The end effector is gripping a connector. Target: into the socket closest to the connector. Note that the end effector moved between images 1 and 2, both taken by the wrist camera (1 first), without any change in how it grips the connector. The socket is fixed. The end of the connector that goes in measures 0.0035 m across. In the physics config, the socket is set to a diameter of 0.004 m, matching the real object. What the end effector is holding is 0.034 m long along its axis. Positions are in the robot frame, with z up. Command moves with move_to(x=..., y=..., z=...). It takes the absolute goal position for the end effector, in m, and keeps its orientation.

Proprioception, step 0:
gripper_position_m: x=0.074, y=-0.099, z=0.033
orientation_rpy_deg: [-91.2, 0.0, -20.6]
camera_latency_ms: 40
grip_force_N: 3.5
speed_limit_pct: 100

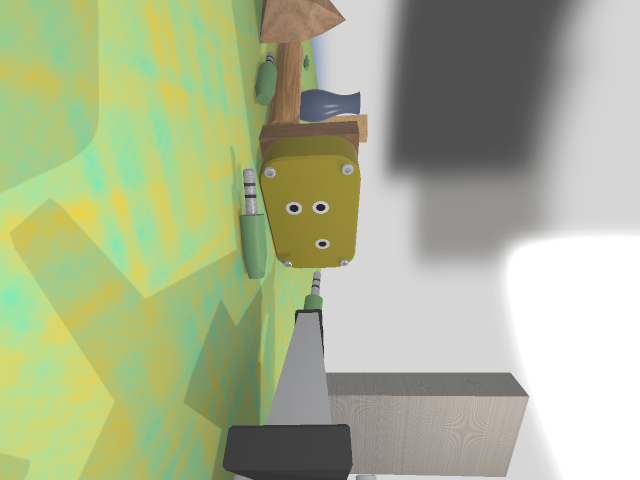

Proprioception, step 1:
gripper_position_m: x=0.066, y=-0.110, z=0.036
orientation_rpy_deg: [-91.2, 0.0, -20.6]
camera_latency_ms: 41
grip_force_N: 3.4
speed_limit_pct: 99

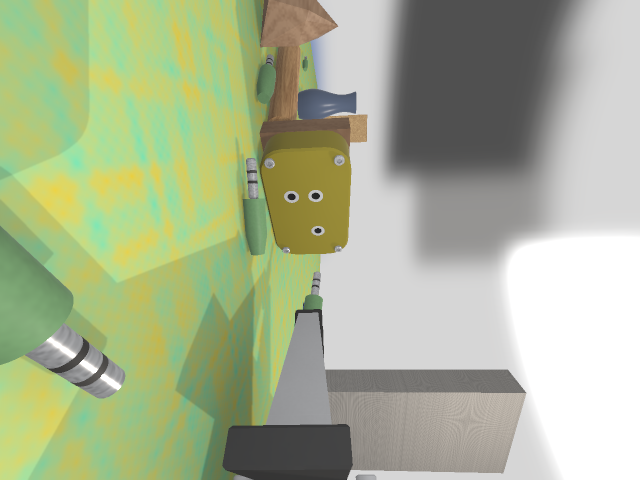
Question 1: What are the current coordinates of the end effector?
x=0.066, y=-0.110, z=0.036
